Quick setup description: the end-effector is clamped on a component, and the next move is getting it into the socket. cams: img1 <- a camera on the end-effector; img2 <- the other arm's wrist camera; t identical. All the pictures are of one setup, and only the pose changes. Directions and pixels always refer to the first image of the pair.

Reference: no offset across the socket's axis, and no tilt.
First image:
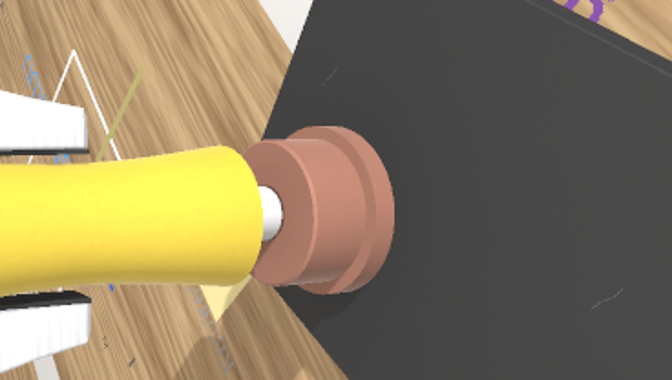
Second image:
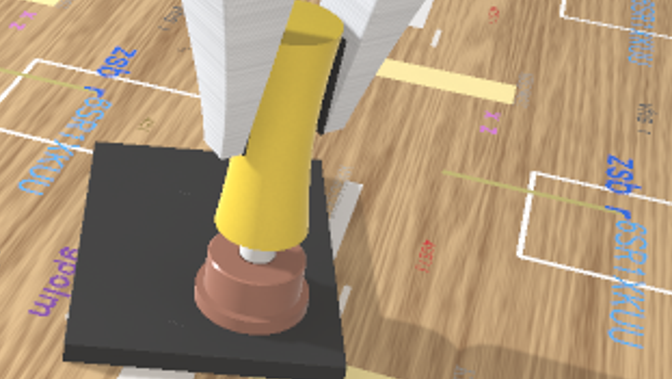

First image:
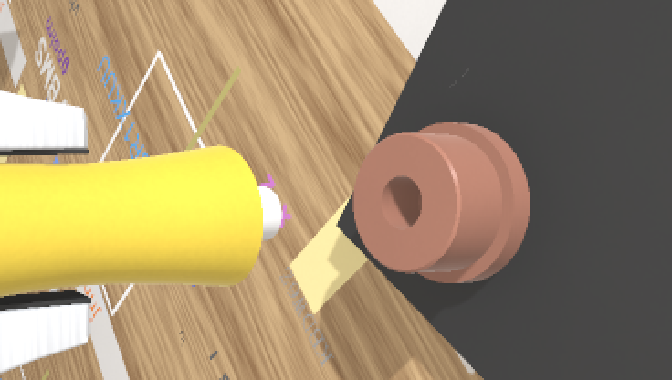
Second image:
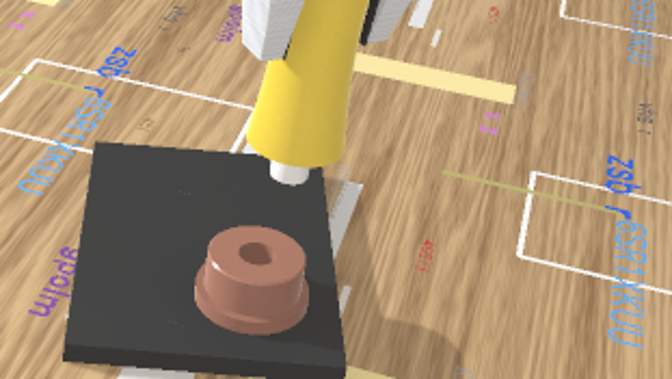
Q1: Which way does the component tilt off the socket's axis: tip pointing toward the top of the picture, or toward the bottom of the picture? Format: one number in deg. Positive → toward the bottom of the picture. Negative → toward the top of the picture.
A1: -3
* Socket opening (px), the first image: (401, 202)
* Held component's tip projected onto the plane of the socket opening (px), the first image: (381, 212)

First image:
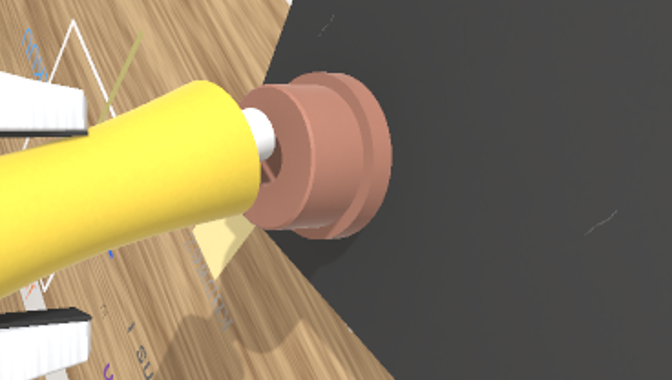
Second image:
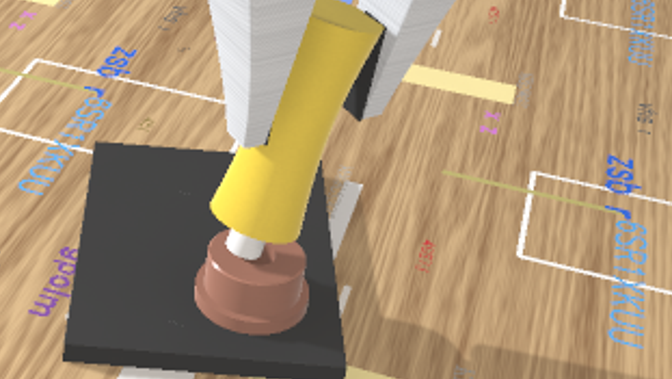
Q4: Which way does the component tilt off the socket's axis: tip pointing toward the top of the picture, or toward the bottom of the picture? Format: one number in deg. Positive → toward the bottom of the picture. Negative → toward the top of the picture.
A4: -15
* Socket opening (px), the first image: (264, 157)
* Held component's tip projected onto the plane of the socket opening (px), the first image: (266, 133)

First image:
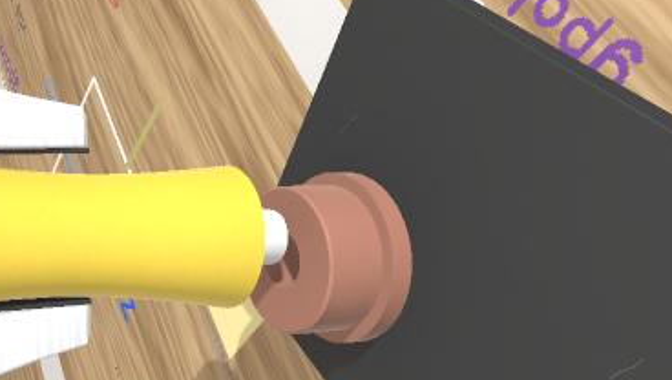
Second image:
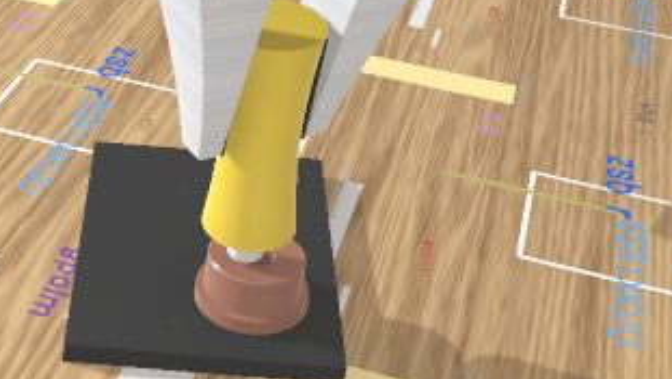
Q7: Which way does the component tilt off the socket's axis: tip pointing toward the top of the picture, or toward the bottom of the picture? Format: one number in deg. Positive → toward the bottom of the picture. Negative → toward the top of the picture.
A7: +2
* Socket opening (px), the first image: (282, 259)
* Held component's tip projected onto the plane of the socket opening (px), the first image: (281, 236)

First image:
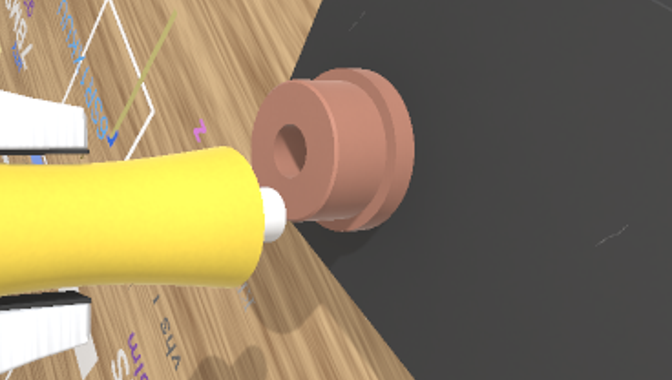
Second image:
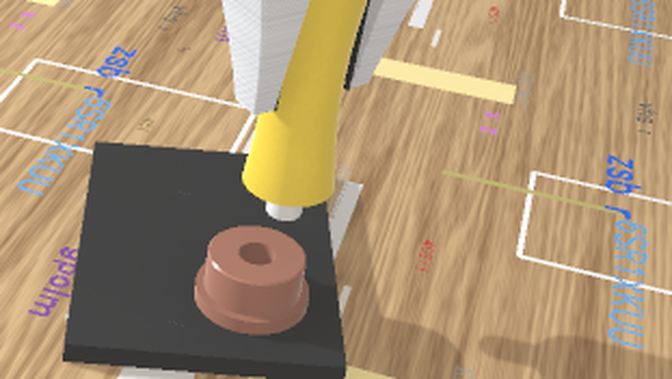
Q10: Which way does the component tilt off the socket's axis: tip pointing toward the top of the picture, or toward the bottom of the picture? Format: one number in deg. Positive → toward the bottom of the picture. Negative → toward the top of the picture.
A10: 0
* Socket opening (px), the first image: (289, 151)
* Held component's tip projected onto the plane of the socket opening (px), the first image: (304, 212)
